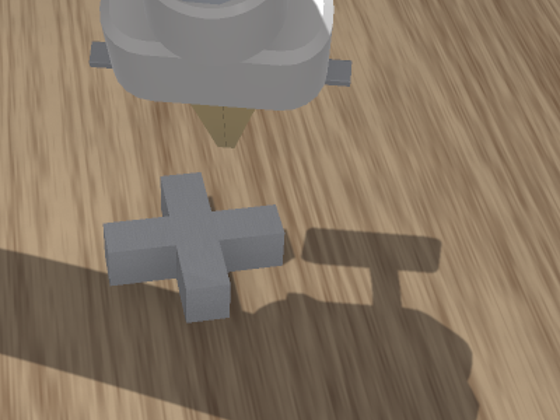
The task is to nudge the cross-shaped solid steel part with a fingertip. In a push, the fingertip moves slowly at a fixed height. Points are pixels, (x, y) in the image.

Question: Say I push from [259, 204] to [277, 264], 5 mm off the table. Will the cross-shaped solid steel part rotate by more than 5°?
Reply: Yes.
